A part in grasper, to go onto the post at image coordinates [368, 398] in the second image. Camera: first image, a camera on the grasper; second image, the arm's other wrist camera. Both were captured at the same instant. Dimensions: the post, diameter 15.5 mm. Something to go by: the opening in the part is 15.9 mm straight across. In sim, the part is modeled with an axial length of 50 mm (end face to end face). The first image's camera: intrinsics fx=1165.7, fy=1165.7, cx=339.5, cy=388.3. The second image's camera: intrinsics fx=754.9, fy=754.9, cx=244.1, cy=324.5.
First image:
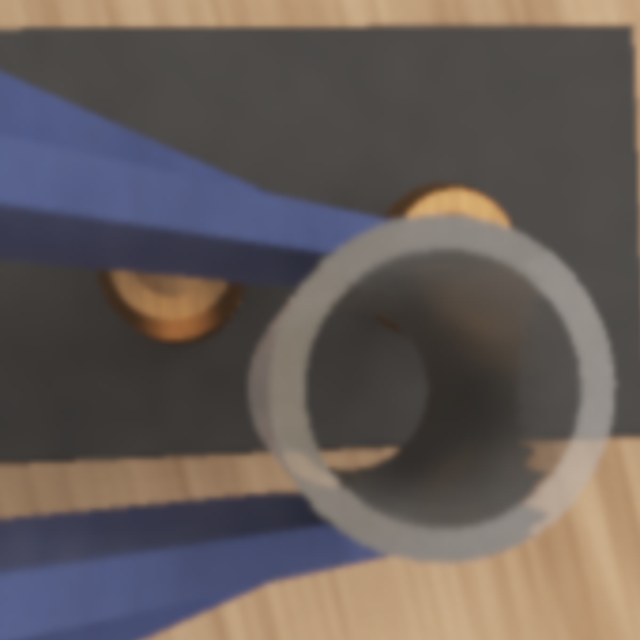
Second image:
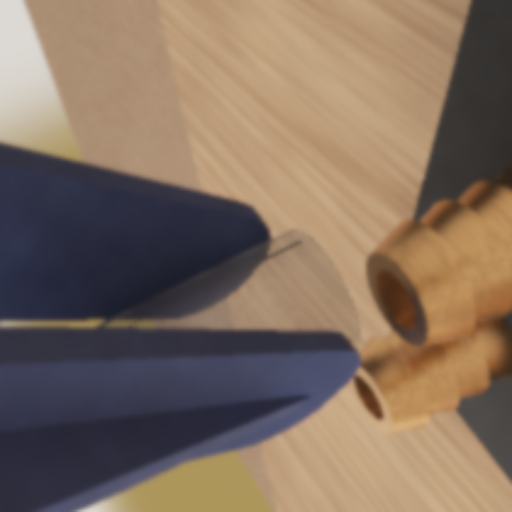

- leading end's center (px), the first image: (348, 388)
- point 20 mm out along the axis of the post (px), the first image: (504, 222)
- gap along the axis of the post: 0.0001 m
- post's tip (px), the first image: (456, 250)
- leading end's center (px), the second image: (322, 291)
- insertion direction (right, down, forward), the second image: [0.87, -0.45, 0.22]
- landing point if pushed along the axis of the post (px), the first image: (347, 388)
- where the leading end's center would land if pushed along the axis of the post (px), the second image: (323, 290)
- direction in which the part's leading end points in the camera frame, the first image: [-0.10, 0.00, 0.99]
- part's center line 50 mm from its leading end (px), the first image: (443, 388)
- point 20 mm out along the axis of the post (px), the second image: (251, 464)

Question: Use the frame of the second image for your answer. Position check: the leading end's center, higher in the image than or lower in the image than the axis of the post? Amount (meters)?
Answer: higher, 0.0167 m

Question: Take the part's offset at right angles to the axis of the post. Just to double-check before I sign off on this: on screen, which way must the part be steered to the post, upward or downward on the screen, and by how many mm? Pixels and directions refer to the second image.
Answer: Downward, 16.7 mm

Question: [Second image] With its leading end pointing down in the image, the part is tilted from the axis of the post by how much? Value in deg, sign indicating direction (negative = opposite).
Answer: 0

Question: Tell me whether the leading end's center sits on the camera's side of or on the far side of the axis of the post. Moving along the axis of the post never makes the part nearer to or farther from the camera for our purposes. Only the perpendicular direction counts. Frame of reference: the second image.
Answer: camera's side
